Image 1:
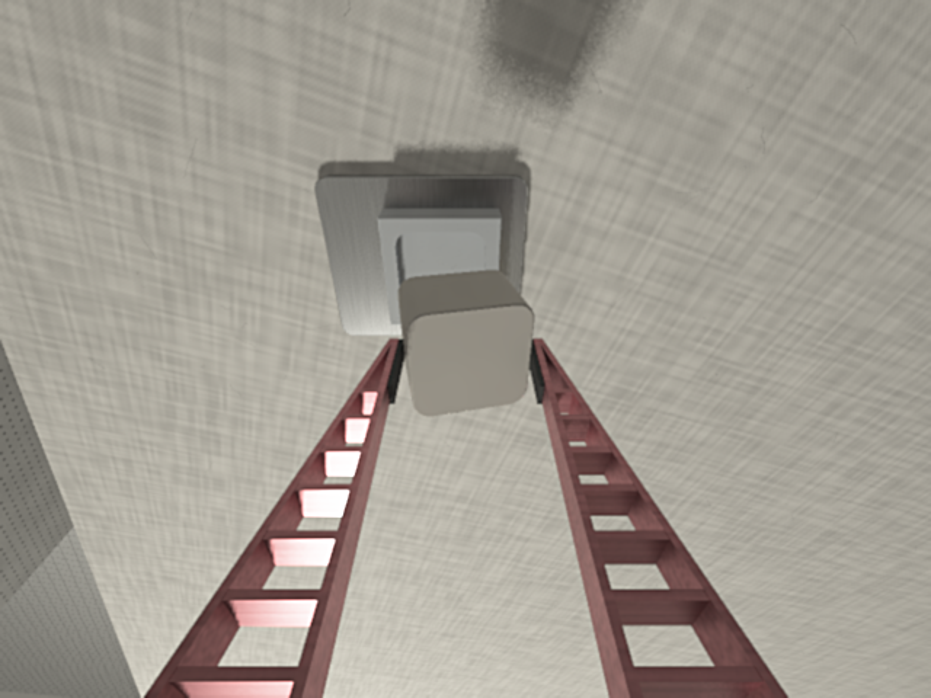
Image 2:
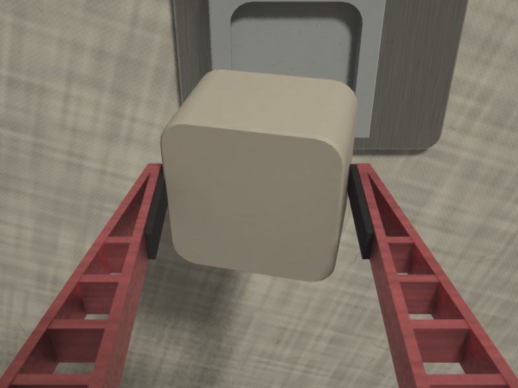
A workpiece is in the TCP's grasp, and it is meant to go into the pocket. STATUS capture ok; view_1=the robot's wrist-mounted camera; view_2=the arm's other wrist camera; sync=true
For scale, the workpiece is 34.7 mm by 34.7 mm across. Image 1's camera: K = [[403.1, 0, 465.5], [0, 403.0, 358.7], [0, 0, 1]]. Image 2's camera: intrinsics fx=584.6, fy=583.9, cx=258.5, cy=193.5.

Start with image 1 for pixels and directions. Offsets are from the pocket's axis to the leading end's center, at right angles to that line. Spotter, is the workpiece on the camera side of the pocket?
Yes
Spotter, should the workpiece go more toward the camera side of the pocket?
No
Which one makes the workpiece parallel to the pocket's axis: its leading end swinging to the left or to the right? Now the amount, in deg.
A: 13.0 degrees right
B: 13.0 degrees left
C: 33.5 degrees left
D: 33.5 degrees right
A
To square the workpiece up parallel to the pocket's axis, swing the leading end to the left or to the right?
Right
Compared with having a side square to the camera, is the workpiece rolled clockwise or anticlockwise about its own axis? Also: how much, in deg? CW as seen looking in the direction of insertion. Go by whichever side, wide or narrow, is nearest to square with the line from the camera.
19.1 degrees clockwise
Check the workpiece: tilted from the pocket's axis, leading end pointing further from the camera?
Yes
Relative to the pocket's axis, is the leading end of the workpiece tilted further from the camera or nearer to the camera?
Further
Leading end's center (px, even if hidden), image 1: (454, 322)
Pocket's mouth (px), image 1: (441, 275)
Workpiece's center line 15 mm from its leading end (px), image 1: (464, 346)
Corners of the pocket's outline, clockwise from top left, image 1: (393, 232), (486, 232), (483, 314), (401, 314)
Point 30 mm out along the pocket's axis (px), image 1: (437, 309)
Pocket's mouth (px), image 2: (294, 65)
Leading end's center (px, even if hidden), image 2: (275, 145)
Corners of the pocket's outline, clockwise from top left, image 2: (229, 1), (364, 1), (352, 122), (232, 122)
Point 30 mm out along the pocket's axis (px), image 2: (301, 114)
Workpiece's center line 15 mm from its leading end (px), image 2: (260, 181)
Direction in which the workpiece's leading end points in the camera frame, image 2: [0.23, -0.56, 0.80]
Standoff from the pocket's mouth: 42.1 mm
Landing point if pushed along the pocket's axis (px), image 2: (272, 71)
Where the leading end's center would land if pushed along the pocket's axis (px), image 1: (456, 271)
